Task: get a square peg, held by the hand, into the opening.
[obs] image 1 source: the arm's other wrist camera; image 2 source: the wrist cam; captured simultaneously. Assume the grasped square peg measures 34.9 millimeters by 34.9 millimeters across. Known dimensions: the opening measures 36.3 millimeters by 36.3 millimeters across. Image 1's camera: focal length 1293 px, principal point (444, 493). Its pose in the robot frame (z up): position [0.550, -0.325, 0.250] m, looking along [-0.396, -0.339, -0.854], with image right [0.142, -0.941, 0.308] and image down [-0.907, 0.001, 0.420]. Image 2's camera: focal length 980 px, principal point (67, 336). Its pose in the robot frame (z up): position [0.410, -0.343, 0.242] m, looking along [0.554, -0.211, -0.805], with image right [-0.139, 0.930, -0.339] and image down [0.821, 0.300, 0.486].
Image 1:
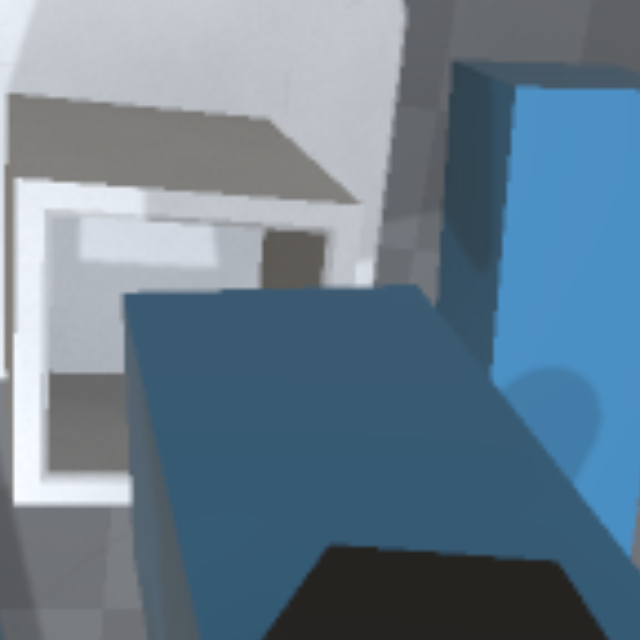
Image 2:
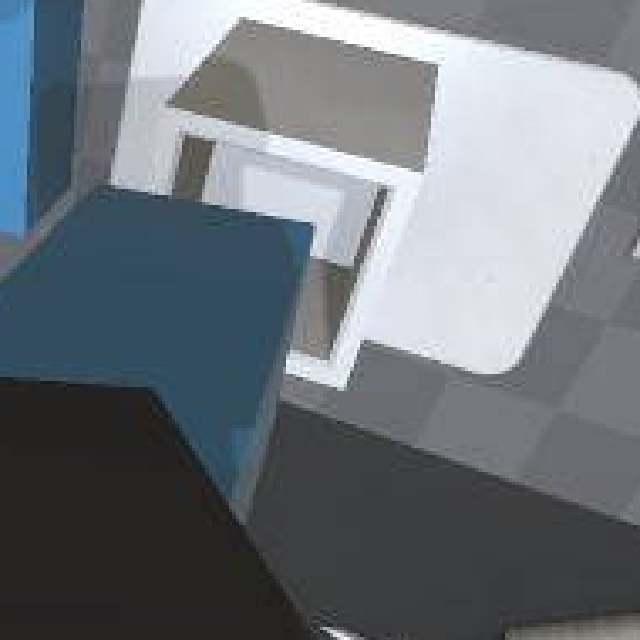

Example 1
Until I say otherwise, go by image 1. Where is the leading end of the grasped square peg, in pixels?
(272, 422)

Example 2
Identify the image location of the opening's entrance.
(186, 356)

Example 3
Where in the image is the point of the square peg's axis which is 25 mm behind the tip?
(313, 523)

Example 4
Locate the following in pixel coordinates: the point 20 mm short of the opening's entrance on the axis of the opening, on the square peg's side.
(208, 409)

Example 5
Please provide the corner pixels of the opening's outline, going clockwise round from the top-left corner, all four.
(52, 216), (328, 235), (302, 476), (46, 475)

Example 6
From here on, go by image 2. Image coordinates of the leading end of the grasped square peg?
(188, 302)

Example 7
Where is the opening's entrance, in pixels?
(257, 254)

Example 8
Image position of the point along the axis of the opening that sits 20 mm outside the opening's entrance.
(235, 304)

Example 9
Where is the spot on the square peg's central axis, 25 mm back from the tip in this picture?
(150, 373)

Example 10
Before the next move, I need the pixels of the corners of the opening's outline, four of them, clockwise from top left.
(183, 135), (389, 190), (327, 364), (145, 308)

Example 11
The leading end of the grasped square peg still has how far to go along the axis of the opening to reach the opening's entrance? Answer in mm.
24.0 mm

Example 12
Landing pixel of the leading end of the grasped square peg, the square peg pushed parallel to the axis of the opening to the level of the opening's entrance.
(219, 242)

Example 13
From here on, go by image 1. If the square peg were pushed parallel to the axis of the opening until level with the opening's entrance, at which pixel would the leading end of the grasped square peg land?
(239, 358)

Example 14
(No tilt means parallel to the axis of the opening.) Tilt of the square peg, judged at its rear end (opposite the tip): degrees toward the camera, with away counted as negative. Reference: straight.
-3°

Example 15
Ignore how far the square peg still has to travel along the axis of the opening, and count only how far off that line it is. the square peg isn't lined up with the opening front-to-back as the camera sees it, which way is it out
back, away from the camera

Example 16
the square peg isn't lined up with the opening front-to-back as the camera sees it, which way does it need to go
forward, toward the camera

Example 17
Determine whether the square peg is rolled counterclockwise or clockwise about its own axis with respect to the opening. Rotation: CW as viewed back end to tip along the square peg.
Counterclockwise

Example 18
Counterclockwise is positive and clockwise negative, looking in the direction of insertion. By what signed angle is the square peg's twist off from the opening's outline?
+5°

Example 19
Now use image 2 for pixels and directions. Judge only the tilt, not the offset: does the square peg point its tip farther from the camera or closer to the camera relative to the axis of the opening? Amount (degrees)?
Farther, 4 degrees
